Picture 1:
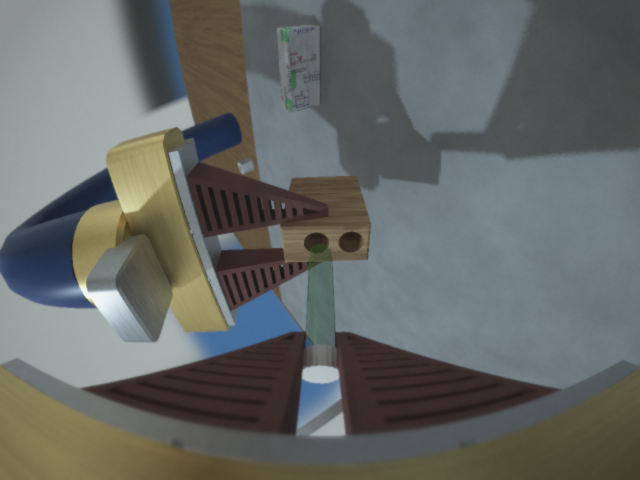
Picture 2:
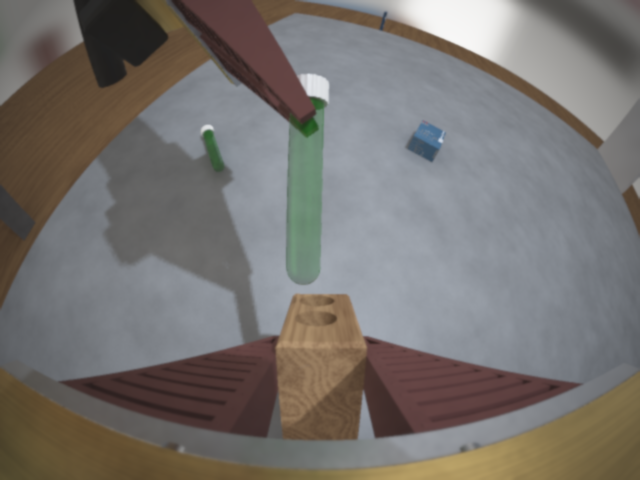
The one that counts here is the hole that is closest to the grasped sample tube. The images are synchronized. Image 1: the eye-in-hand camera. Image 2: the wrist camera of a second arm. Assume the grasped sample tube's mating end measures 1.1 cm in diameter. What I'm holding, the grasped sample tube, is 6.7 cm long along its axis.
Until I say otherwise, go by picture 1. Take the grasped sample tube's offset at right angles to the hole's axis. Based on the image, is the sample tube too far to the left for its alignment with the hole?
No

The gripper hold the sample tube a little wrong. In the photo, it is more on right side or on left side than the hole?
Right side

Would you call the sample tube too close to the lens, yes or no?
Yes
